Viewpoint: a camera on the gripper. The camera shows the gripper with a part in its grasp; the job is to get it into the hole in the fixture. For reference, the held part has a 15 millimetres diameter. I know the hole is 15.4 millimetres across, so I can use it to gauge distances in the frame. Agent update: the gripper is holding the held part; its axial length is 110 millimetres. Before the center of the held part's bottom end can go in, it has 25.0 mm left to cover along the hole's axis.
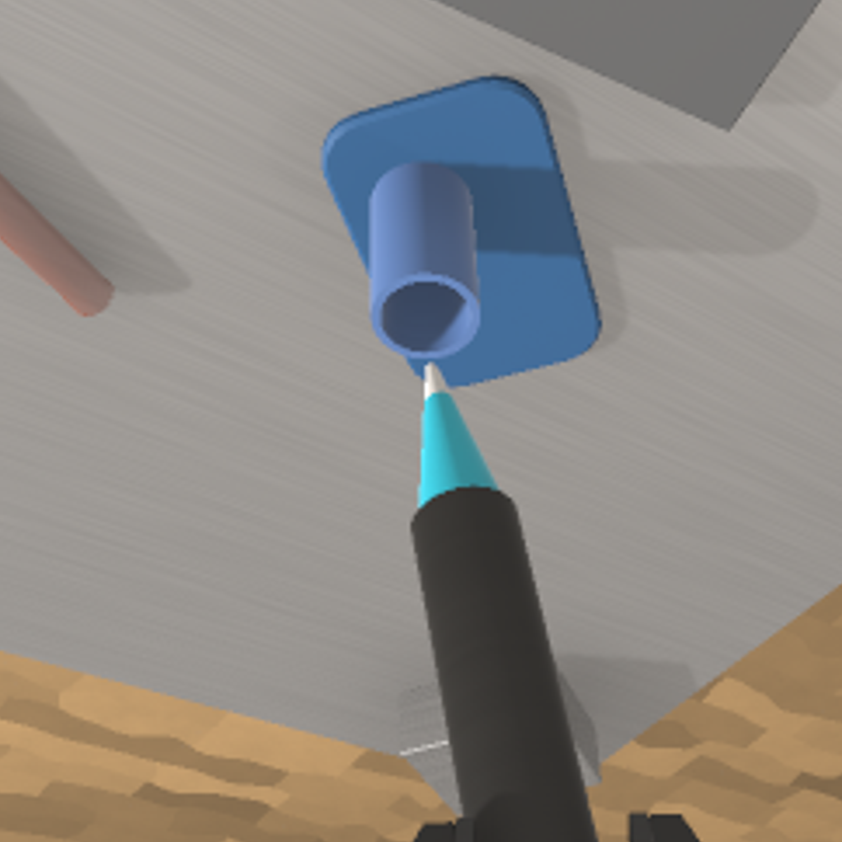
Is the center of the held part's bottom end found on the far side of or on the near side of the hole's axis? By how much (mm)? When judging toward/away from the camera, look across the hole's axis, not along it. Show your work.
Leading end at [431, 366], hole at [425, 317]
Gap along the axis ≈ 25.0 mm
Pushed straight in, it lands at [426, 259]
Its miss has a component of 58.6 px to the near side
Scale that way ≈ 4.83 px/mm
Offset = 58.6 / 4.83 = 12.1 mm
Answer: 12.1 mm to the near side
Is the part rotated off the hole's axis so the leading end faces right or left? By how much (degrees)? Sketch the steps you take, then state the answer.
Leading end at [431, 366]
50 mm back along its center line: [488, 633]
If it were straight, that would be at [442, 636]
The difference has a component of 46.1 px right
At about 7.76 px/mm, that's 46.1 / 7.76 = 5.9 mm
Its rear end leans asin(5.9 / 50) = 7° that way, so its leading end points left
Answer: 7° left
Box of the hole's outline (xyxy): [380, 281, 470, 352]
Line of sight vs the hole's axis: 41°
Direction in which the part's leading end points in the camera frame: [-0.18, -0.81, 0.56]
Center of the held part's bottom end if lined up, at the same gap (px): [429, 424]
